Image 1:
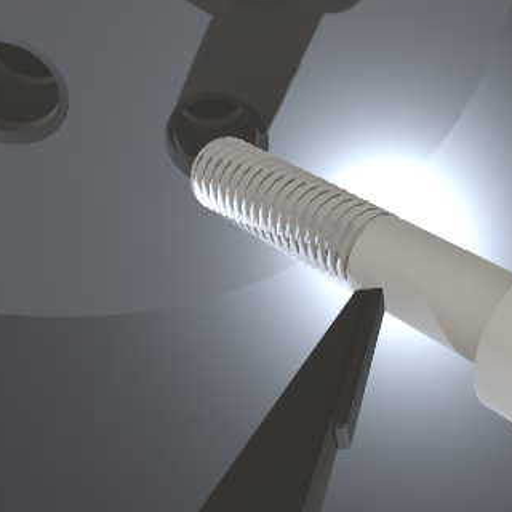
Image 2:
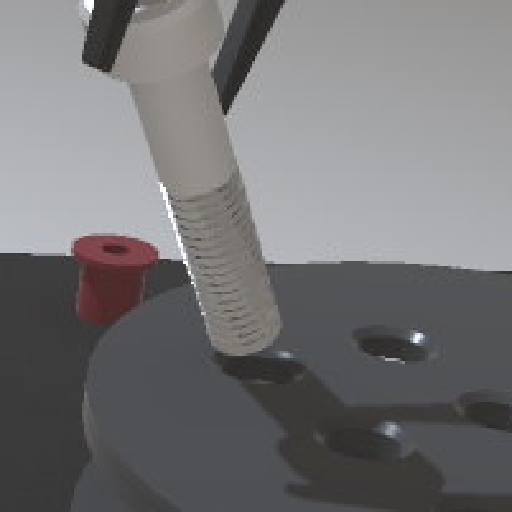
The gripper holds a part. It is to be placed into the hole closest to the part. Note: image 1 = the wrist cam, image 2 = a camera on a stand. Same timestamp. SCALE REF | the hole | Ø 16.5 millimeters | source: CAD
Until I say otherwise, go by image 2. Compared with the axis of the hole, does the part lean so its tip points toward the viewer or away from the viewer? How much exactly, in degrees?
away, 25°
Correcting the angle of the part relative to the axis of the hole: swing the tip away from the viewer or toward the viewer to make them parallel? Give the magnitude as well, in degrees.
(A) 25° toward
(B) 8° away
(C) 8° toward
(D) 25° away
A
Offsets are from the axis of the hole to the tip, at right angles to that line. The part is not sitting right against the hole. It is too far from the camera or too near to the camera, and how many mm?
Too far from the camera, by 2.5 mm.
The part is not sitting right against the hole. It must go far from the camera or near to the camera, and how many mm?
Near to the camera, by 2.5 mm.
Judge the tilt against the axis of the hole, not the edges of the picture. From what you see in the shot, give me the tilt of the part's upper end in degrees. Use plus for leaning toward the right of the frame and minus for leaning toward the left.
-18°
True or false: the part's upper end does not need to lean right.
false
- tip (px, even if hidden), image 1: (223, 173)
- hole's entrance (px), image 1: (218, 140)
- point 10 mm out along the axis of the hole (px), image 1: (221, 159)
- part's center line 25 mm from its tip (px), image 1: (303, 216)
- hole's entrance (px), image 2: (259, 364)
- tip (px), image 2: (245, 330)
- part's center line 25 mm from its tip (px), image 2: (220, 245)
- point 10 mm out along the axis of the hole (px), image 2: (265, 320)
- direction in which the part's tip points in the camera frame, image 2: [0.15, 0.74, 0.66]
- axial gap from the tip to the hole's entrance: 6.2 mm
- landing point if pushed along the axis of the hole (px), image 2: (242, 357)
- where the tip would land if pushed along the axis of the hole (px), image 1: (221, 161)
